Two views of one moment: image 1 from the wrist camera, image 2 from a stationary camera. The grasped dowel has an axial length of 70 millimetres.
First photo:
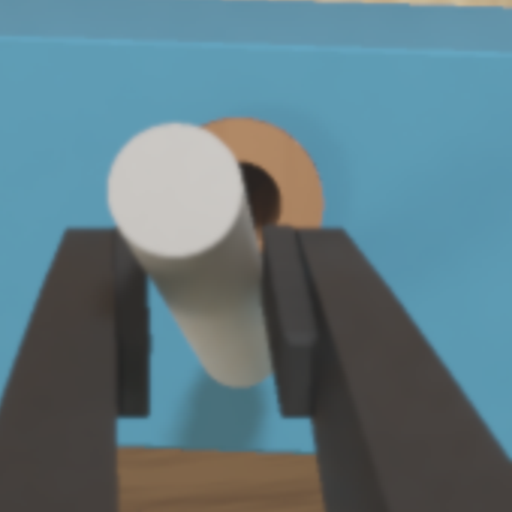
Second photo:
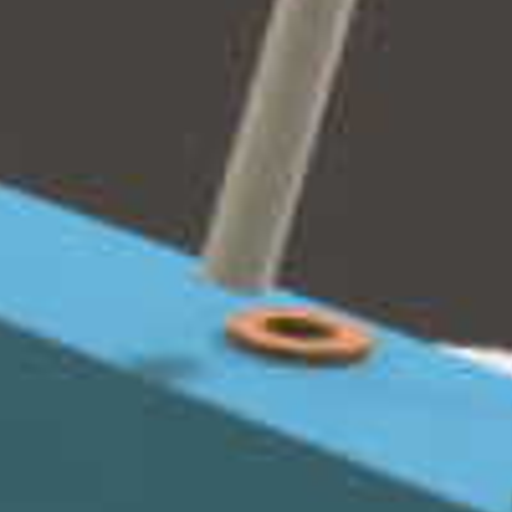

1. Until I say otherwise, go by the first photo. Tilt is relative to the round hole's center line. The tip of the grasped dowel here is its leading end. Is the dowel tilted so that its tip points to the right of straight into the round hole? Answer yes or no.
yes
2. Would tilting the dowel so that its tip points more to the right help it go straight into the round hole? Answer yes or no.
no
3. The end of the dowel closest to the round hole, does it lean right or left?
It leans right.
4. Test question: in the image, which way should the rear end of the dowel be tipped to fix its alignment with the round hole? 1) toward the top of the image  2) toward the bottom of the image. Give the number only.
2
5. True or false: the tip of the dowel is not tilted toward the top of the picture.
True
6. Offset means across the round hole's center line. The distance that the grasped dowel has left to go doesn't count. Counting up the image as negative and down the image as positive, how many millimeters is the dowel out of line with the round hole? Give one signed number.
+11 mm
